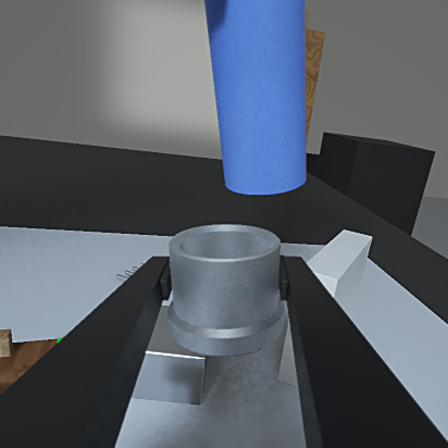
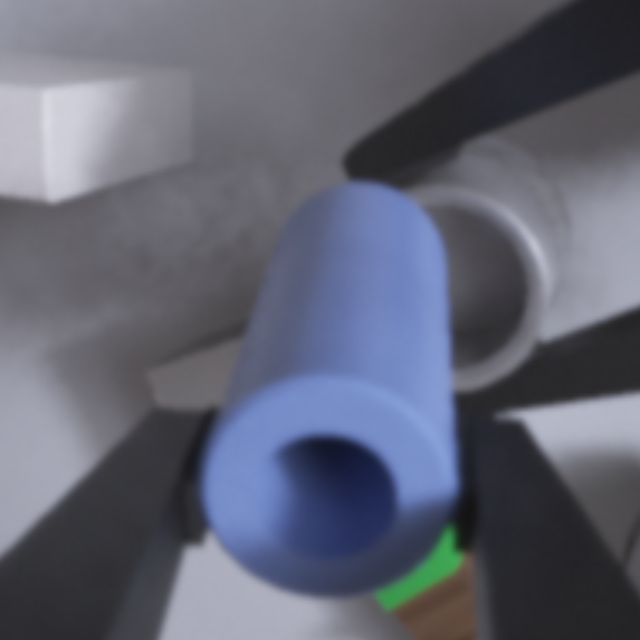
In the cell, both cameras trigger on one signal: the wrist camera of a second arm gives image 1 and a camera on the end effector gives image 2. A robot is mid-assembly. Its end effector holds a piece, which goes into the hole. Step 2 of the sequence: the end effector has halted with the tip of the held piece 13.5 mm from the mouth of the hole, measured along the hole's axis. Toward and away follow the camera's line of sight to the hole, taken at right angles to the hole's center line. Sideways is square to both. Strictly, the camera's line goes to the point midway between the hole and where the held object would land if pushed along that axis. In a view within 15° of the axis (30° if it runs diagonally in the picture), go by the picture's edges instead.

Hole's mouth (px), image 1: [225, 239]
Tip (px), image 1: [265, 179]
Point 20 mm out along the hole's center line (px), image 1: [223, 153]
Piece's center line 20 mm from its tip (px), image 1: [259, 87]
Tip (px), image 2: [359, 267]
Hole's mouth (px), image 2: [441, 293]
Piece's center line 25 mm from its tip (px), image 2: [347, 355]
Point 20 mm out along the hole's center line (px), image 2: [412, 353]
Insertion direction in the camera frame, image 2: [0.16, -0.44, 0.88]
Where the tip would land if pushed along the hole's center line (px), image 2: [383, 232]
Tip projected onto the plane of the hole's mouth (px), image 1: [264, 234]
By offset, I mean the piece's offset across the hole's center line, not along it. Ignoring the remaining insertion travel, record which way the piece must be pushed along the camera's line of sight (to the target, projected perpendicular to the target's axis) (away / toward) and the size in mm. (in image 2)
Away, 2.9 mm
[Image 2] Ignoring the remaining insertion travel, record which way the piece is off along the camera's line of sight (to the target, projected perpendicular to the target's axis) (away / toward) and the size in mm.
Toward, 2.9 mm
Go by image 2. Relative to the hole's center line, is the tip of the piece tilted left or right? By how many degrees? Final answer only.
Left, 9 degrees
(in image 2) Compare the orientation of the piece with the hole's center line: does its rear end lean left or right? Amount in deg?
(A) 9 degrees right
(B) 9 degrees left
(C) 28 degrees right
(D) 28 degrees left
A
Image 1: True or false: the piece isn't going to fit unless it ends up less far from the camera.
True
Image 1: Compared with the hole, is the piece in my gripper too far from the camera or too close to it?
It's too far from the camera.
